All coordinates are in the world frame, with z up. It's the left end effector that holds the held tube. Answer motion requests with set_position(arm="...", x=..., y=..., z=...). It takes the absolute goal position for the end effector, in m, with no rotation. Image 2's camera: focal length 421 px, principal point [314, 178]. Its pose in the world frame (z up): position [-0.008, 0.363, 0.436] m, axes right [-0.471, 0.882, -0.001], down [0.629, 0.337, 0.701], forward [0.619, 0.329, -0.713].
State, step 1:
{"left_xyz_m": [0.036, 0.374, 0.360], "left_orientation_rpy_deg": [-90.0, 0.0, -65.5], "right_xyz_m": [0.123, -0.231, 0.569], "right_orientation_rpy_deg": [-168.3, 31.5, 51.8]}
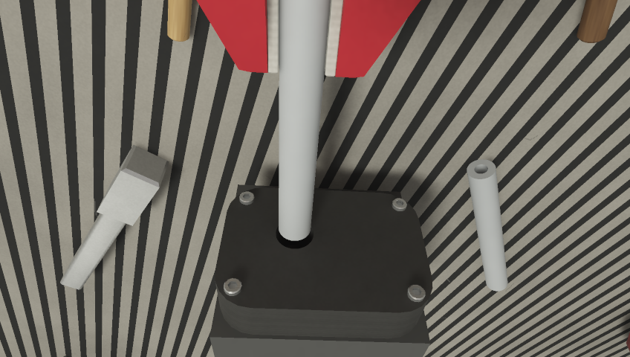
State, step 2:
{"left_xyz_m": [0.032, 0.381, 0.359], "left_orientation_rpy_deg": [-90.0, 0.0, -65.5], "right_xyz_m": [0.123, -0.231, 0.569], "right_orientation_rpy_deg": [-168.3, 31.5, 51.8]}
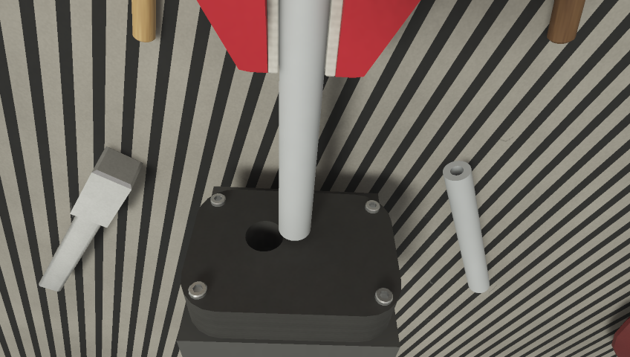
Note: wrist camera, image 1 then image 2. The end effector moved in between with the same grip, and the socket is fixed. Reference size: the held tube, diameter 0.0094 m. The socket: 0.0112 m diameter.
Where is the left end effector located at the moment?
[0.032, 0.381, 0.359]

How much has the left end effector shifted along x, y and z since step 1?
[-0.004, 0.007, -0.001]

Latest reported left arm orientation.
[-90.0, 0.0, -65.5]
